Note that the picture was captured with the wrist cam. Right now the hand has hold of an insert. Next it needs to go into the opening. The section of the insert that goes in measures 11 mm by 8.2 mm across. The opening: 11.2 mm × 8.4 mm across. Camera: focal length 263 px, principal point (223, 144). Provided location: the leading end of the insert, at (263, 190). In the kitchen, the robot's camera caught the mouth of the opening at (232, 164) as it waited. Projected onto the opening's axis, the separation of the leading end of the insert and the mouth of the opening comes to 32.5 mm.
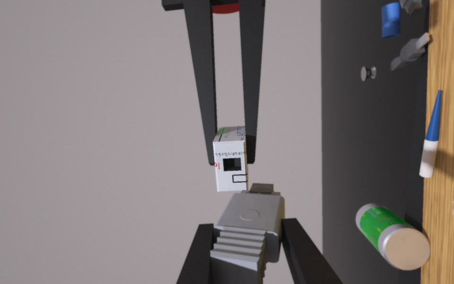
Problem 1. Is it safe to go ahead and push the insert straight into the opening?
Not yet. Tilt the insert's rear end 12 deg right, pivoting on its tip. Move the insert 18.7 mm left and 1.9 mm toward the camera. Then slide it straight in.
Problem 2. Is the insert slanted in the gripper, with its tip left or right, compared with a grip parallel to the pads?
right
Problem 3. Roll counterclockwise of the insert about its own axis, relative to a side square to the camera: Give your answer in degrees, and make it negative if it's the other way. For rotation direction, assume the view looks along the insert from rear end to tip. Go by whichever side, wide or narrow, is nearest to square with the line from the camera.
19
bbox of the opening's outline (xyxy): [223, 158, 241, 170]
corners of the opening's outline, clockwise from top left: (223, 158), (240, 158), (241, 170), (224, 170)
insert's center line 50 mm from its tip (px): (242, 251)
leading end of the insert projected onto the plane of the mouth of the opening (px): (260, 167)
